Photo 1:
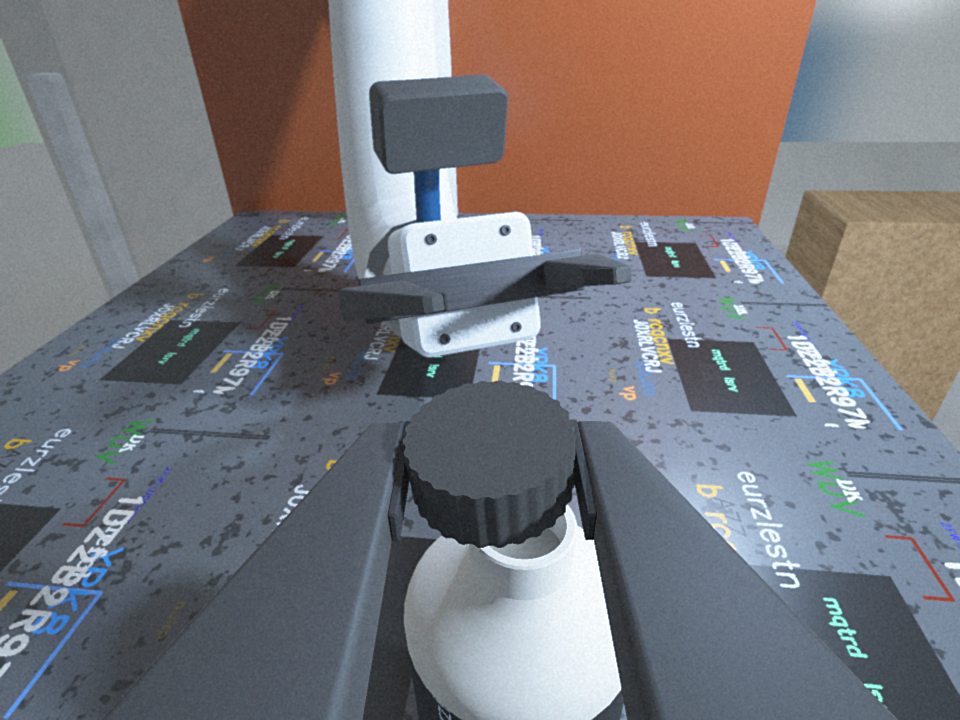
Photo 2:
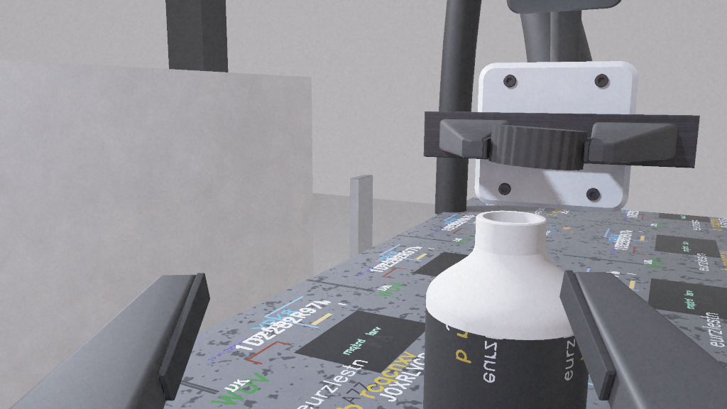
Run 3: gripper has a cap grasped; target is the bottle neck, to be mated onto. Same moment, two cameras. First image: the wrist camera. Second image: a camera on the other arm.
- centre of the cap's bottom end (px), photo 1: (492,480)
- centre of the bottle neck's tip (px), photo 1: (522,522)
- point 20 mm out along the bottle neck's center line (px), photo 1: (524,444)
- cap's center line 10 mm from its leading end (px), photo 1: (488,437)
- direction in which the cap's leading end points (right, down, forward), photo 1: [0.08, 0.82, 0.57]
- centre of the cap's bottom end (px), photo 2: (534,164)
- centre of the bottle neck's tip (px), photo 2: (511,217)
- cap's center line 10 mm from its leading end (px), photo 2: (538,131)
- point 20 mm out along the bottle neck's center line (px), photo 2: (514,152)
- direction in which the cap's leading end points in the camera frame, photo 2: [-0.07, 0.98, 0.16]
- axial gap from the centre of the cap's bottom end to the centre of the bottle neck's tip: 16.0 mm
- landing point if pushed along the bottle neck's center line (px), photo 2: (531,215)
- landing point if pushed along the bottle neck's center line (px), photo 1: (493,541)
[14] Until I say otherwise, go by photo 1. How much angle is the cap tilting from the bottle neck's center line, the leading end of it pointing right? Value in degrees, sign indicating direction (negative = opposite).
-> 3.1
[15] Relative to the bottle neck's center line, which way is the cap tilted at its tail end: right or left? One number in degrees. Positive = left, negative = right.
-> 3.1
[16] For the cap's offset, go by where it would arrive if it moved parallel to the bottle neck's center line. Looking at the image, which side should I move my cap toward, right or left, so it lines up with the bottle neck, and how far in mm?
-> Right, 5.5 mm
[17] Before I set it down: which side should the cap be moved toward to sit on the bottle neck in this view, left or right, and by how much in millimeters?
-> Right, 5.5 millimeters
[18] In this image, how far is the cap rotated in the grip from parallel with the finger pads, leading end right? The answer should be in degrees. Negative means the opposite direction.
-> 3.2
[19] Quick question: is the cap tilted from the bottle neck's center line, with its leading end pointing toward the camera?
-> no
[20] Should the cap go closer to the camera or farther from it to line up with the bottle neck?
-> Farther
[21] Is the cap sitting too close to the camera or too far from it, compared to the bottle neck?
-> Too close
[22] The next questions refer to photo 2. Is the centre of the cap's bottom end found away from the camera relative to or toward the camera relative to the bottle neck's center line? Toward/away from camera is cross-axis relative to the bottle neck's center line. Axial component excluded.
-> away
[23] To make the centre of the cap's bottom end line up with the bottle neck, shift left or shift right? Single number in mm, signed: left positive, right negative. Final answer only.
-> 6.2
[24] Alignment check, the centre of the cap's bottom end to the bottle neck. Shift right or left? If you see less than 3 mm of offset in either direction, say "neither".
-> left
